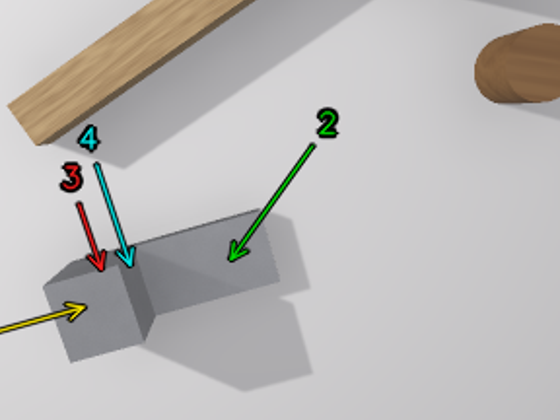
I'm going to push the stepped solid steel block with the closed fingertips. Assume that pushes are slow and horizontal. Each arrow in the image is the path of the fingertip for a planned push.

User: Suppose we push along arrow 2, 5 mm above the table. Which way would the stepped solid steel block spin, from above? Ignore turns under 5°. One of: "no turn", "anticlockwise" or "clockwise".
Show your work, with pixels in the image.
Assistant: The push goes from (312, 145) to (231, 259).
In the image, it goes mostly down.
The center of mass is at (134, 288). Projected to the push's height, it's at (138, 281).
The push's line passes right of the center of mass.
Pushing down, right of the center of mass, turns it clockwise.
Answer: clockwise
